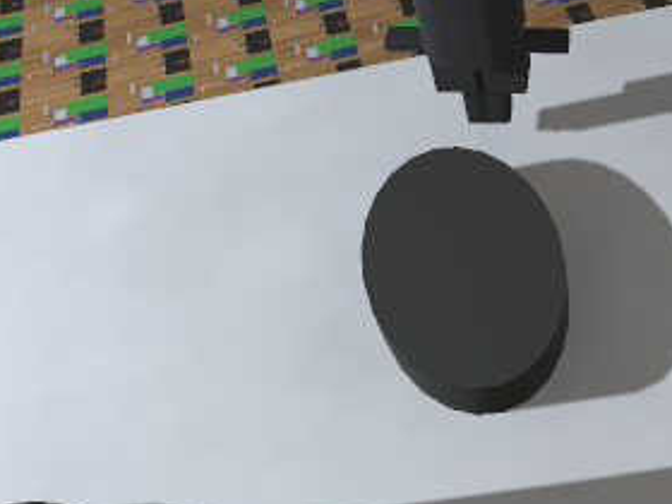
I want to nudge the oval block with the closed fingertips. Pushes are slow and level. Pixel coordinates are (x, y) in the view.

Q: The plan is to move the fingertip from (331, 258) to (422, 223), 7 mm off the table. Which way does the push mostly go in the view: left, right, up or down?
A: right

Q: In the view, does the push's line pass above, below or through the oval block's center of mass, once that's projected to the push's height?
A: Above it

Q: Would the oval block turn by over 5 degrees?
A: Yes.
